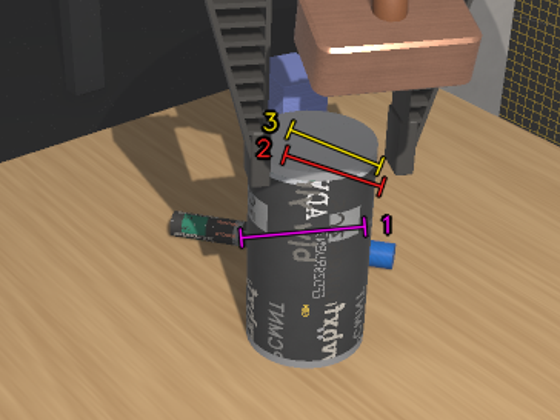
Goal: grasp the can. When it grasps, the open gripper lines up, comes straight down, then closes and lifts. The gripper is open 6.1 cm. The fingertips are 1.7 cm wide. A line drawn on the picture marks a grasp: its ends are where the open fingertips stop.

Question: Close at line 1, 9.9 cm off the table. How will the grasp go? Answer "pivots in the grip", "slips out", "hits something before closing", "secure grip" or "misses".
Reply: misses
